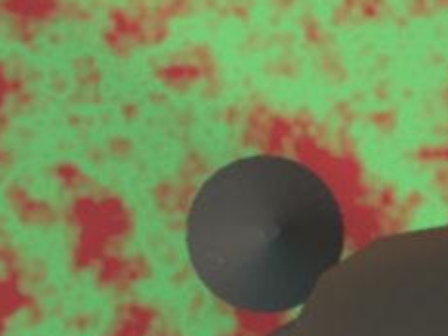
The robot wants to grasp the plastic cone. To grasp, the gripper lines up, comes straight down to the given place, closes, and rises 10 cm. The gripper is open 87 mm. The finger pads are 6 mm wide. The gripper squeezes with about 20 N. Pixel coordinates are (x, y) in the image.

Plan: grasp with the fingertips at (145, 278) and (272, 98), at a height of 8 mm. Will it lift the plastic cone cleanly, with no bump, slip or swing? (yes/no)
no
